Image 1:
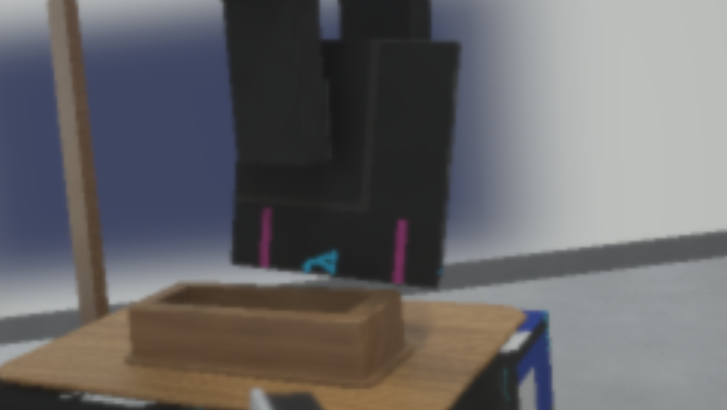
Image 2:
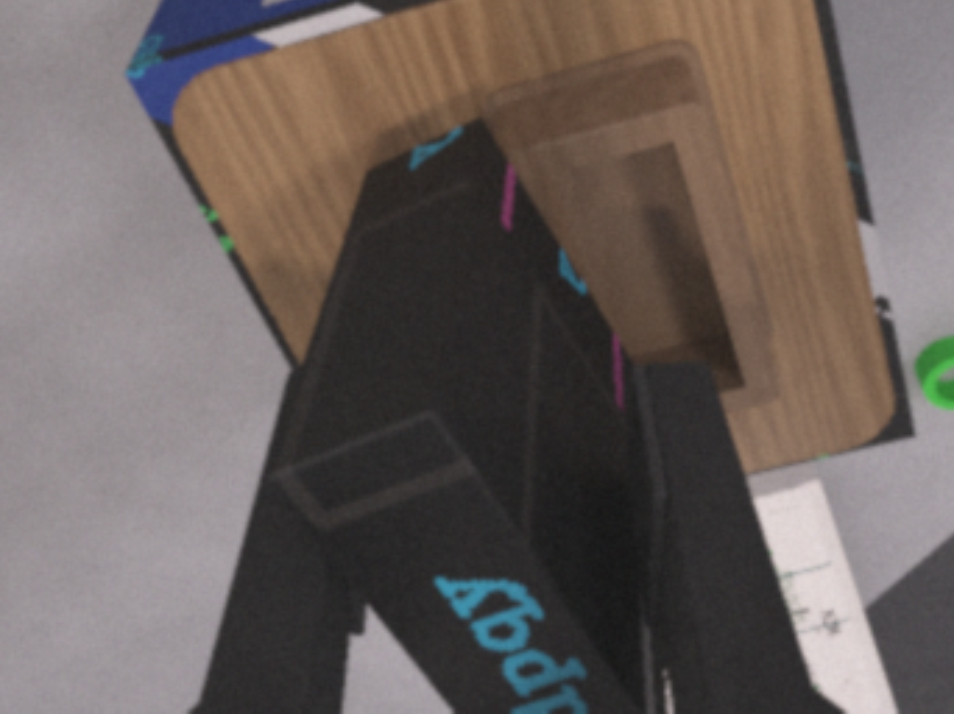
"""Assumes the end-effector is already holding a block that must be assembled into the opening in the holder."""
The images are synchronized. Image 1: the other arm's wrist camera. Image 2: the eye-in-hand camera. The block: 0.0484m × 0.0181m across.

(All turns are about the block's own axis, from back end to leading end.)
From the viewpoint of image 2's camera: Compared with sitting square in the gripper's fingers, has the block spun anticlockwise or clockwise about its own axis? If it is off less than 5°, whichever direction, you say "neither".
Anticlockwise
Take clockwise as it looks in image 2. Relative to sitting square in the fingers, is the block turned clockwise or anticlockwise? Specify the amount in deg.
28° anticlockwise
